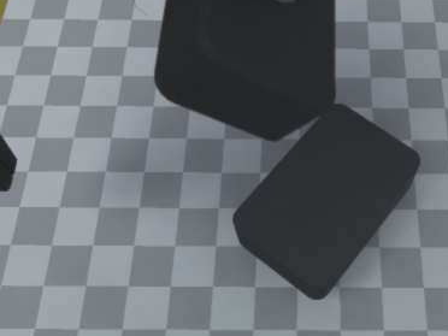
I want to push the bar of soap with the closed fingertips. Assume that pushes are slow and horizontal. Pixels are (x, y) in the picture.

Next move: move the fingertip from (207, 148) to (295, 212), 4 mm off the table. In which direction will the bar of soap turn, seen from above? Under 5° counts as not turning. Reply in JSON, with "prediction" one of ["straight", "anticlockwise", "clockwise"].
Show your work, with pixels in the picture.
In the picture, it goes mostly right.
The center of mass is at (327, 198). Projected to the push's height, it's at (327, 204).
The push's line passes below the center of mass.
Pushing right, below the center of mass, turns it counterclockwise.
Answer: {"prediction": "anticlockwise"}
